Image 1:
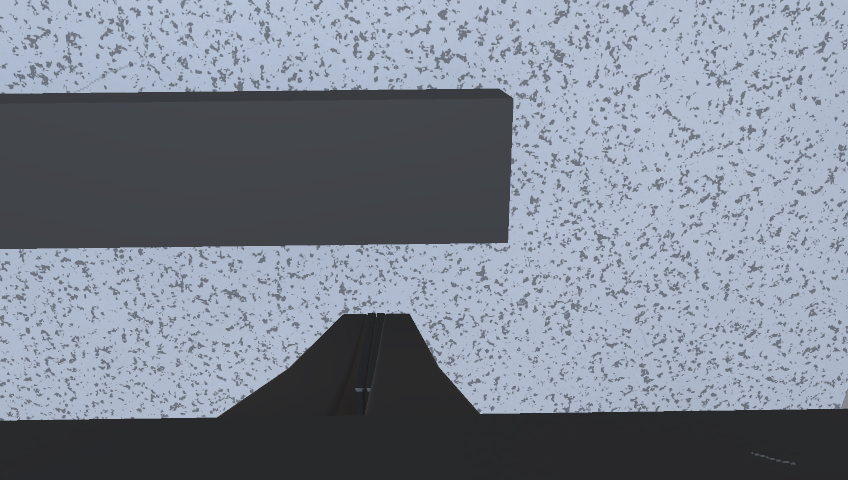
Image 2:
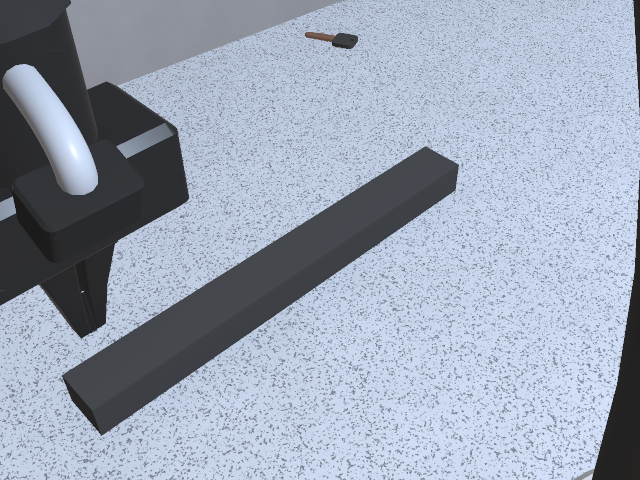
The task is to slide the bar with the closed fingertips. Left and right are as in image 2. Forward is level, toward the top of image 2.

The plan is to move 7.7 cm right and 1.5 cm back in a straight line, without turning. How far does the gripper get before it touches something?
About 2.2 cm
